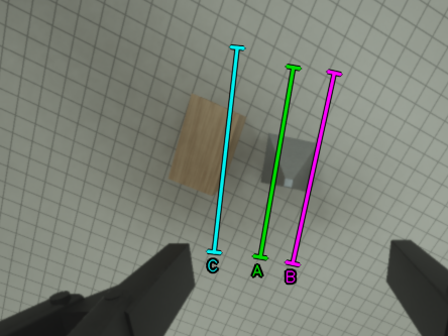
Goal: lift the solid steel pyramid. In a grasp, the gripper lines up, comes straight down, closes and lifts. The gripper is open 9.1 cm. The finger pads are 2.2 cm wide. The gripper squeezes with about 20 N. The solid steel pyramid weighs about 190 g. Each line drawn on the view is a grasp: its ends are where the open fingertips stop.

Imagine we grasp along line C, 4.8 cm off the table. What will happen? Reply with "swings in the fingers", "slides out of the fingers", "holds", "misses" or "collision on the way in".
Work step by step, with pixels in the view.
Open fingertips: [214, 252] and [237, 47]
Way in: clear.
Between the pads: nothing. They close 1.3 cm to the side of it.
Answer: misses
